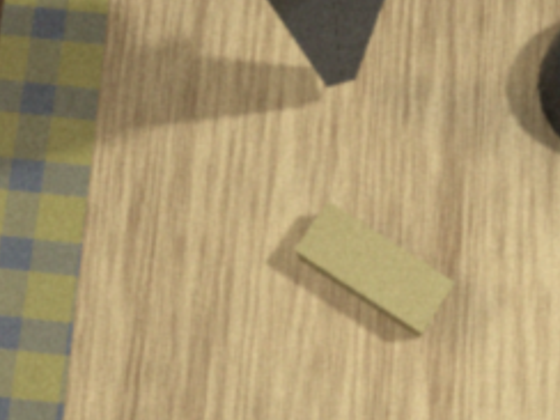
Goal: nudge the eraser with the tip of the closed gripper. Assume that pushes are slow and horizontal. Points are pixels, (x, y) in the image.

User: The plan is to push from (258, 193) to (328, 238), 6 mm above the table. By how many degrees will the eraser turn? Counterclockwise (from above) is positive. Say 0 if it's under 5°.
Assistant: 0
